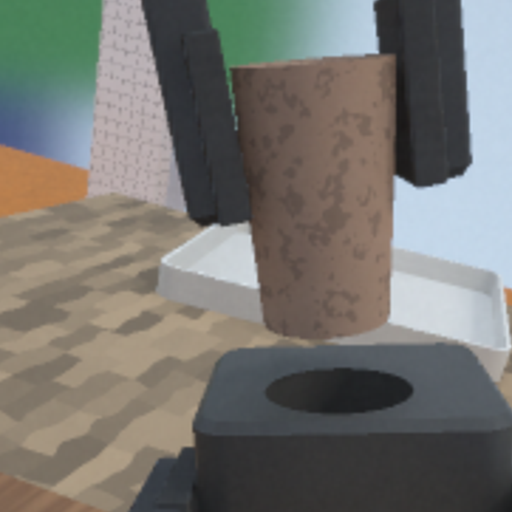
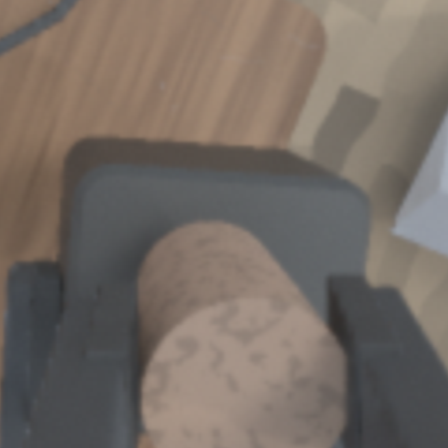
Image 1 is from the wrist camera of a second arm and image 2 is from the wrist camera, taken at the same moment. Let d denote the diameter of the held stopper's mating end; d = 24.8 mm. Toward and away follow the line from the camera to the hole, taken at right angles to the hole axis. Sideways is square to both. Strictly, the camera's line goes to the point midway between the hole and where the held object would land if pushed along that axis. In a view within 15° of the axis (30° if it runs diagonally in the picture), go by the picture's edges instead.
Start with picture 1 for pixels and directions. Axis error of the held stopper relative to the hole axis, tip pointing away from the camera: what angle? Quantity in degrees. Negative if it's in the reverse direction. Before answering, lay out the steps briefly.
If it were straight, the held stopper would be seen about 77° from end-on
It's seen about 72° from end-on
Its rear end leans 77 - 72 = 5° nearer to the camera, so its tip points further from the camera
=> +5

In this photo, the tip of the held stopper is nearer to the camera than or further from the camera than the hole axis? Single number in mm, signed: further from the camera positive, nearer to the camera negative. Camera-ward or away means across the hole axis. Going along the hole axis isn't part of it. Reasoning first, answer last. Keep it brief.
Picture 1: tip at (326, 318), hole at (338, 389)
Picture 2: tip at (207, 289), hole at (201, 348)
Let g be the gap along the axis, d the offset away from picture 1's camera, and s the offset to the right in picture 1
s ≈ -2.1 mm
In picture 1 it looks 12.8 mm out along the axis: 0.95 g + 0.31 d = 12.8
In picture 2 it looks -7.9 mm out along the axis: 0.33 g - 0.79 d + 0.52 s = -7.9
Solving: g = 9.4 mm, d = 12.5 mm
=> +12.5

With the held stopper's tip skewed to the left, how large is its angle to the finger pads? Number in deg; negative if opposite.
+5

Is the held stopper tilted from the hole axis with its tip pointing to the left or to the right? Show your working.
Tip at (326, 318)
30 mm back along its center line: (316, 141)
If it were straight, that would be at (323, 140)
The difference has a component of 6.8 px to the left
At about 6.07 px/mm, that's 6.8 / 6.07 = 1.1 mm
Its rear end leans asin(1.1 / 30) = 2° that way, so its tip points to the right
=> right

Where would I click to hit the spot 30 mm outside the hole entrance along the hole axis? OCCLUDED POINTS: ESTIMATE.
(337, 206)

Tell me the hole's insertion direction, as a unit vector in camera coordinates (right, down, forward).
[0.03, 0.93, 0.38]

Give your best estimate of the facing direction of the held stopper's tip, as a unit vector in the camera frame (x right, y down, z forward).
[0.08, 0.89, 0.45]

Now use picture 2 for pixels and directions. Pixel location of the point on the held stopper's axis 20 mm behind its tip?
(223, 334)

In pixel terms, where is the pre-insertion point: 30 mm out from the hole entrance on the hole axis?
(234, 409)

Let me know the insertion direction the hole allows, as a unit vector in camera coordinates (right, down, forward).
[-0.10, -0.23, 0.97]

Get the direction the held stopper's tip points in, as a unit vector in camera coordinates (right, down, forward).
[-0.05, -0.31, 0.95]

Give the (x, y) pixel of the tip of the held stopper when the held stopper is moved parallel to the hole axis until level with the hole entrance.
(198, 276)

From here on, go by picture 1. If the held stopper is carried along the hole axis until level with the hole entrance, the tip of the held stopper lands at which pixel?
(327, 368)

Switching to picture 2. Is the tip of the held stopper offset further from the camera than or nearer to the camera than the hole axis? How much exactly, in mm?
11.5 mm nearer

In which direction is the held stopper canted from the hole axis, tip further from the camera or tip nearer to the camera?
nearer
